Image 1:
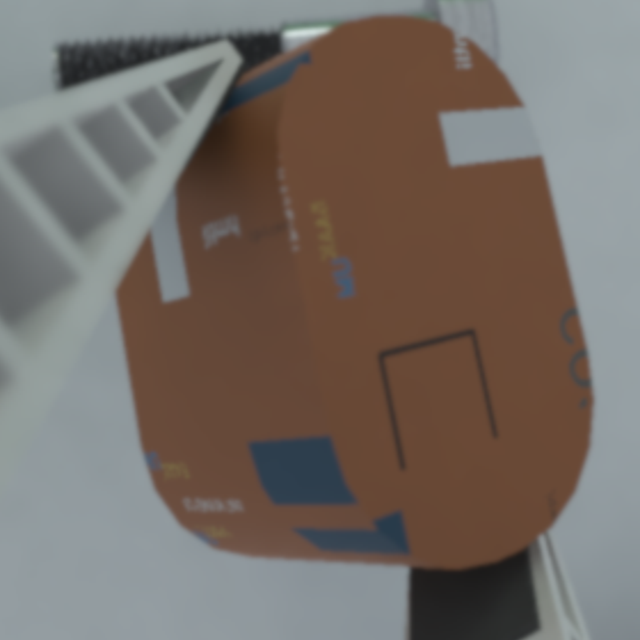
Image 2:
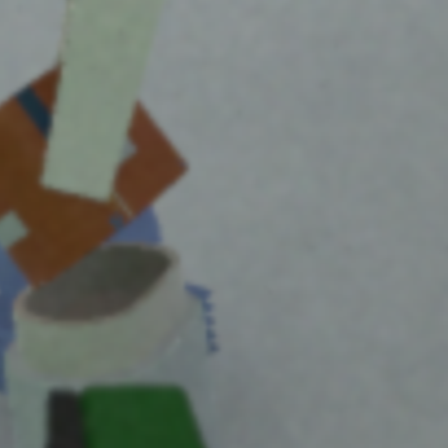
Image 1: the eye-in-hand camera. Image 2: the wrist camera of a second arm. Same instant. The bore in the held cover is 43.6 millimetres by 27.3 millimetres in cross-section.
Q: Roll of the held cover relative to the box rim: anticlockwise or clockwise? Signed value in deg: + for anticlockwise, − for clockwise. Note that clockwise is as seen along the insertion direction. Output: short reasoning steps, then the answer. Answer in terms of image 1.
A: Across its lower end, its midline runs from [214, 104] to [297, 546]
Matched to the box rim, that would run from [228, 104] to [282, 551]
So it's rolled about 4° anticlockwise
Answer: 4
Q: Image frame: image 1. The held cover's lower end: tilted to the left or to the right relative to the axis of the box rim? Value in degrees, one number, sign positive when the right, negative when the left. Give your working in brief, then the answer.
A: Lower end at [254, 319]
30 mm back along its center line: [440, 277]
If it were straight, that would be at [244, 297]
The difference has a component of 199.1 px to the right
At about 12.03 px/mm, that's 199.1 / 12.03 = 16.6 mm
Its top leans asin(16.6 / 30) = 34° that way, so its lower end points to the left
Answer: -34
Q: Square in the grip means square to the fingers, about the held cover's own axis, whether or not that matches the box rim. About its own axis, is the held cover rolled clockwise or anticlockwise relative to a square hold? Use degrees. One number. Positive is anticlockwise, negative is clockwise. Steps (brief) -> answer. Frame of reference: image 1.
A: Across its lower end, its midline runs from [214, 104] to [297, 546]
Square in the fingers, that would run from [117, 143] to [380, 481]
So it's rolled about 31° clockwise
Answer: -31
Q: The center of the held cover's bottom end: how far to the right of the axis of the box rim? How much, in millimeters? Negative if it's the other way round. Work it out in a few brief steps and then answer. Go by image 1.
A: Lower end at [254, 319], box rim at [299, 316]
Gap along the axis ≈ 11.4 mm
Pushed straight on, it lands at [257, 324]
Its miss has a component of 42.0 px to the left
Scale that way ≈ 8.72 px/mm
Offset = 42.0 / 8.72 = 4.8 mm
Answer: -4.8
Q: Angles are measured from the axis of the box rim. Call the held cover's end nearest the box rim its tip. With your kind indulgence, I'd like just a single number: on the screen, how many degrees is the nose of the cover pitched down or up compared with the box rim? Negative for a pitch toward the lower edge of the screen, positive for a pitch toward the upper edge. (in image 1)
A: -4°
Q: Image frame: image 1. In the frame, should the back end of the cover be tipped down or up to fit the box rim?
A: down
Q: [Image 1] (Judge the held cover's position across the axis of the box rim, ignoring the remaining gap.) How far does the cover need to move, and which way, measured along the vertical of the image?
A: 1.0 mm toward the top
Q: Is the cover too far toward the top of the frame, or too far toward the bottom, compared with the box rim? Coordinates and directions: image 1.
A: Too far toward the bottom
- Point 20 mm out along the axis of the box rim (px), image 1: [301, 304]
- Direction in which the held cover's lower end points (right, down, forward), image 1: [-0.64, 0.25, 0.73]
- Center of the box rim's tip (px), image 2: [98, 281]
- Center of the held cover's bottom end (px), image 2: [114, 227]
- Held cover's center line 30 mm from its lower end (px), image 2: [21, 103]
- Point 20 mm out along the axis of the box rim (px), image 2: [85, 184]
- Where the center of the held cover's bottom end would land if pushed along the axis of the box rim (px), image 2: [121, 282]
